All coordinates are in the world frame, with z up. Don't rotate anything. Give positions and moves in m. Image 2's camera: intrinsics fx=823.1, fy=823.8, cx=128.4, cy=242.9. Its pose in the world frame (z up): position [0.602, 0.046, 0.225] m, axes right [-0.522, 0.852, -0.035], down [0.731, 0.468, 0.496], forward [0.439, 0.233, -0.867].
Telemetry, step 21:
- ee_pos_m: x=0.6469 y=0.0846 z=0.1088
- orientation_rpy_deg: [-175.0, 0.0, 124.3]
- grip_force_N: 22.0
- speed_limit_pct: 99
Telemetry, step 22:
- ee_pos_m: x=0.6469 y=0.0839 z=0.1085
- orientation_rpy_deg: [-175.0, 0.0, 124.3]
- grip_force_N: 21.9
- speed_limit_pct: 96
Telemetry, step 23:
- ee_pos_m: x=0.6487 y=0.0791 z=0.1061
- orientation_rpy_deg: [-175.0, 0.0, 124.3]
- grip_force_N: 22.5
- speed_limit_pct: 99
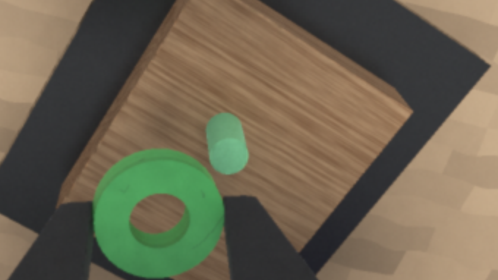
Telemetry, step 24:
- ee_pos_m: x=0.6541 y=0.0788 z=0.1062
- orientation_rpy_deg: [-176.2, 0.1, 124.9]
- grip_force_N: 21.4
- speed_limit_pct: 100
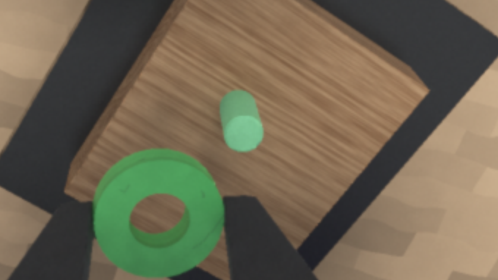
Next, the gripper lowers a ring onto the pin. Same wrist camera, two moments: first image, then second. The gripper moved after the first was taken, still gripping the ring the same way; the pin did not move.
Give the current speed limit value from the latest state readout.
100%

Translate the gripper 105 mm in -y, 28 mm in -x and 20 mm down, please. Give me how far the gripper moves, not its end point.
x=-0.0280 y=-0.1050 z=-0.0200
